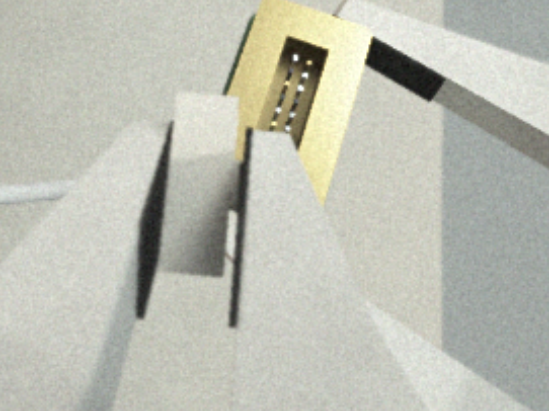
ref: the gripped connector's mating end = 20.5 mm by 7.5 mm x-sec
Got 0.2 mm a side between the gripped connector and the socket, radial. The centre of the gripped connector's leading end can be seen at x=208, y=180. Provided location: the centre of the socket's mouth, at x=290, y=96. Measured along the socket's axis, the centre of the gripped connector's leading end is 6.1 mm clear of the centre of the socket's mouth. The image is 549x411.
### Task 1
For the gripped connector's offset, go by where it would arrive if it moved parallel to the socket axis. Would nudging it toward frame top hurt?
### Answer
No
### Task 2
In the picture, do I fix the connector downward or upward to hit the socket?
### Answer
Fix it upward in the picture.
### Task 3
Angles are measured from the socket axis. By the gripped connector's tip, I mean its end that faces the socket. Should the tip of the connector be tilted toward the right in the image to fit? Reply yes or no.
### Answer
no
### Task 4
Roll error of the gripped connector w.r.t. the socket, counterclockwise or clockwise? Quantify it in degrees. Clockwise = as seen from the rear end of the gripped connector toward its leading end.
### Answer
counterclockwise, 14°
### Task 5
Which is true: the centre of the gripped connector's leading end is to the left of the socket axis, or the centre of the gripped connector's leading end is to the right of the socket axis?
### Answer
left
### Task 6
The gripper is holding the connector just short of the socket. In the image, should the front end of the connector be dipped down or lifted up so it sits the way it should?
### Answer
down
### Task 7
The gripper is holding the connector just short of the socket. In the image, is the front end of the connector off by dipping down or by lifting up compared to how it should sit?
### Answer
up
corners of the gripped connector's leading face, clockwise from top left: x=190, y=110, x=238, y=115, x=226, y=252, x=176, y=248
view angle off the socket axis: 18°
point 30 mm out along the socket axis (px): x=320, y=34
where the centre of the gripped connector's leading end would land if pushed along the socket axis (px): x=207, y=186
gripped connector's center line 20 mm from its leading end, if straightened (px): x=212, y=152
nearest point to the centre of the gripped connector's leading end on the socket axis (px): x=295, y=86
